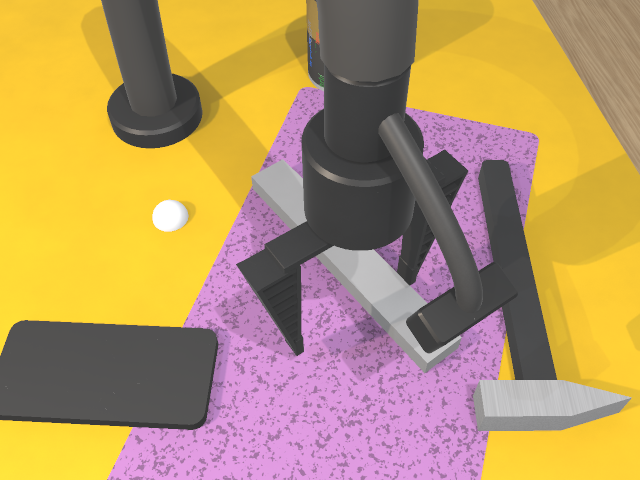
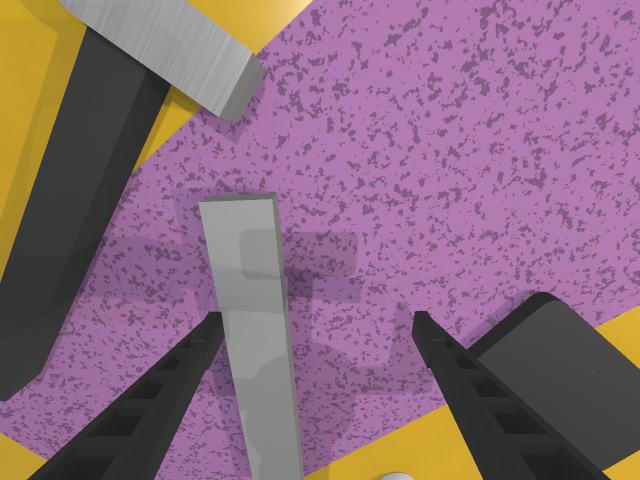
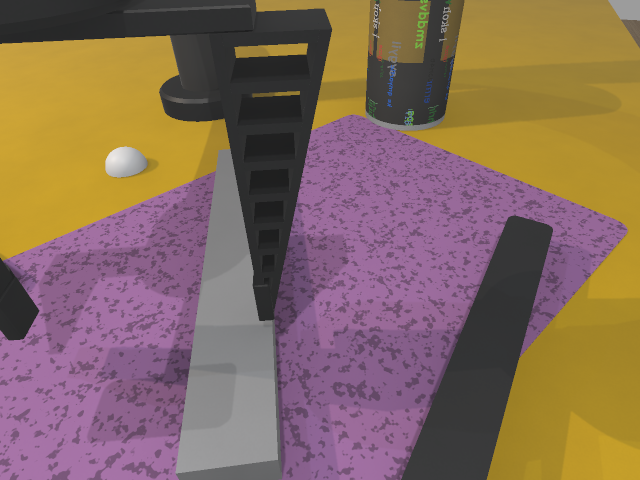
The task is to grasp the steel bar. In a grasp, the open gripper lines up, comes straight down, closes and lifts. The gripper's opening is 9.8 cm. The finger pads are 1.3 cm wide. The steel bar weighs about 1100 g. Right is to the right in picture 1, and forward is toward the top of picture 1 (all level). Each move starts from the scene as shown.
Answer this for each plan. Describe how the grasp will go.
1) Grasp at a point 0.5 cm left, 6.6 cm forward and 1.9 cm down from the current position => It's held firmly, and lifts cleanly.
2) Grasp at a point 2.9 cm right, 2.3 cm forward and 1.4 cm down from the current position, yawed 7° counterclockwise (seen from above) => It swings in the fingers, since they grip too far from its center of mass.
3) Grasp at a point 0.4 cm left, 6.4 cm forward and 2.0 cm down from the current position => It's held firmly, and lifts cleanly.
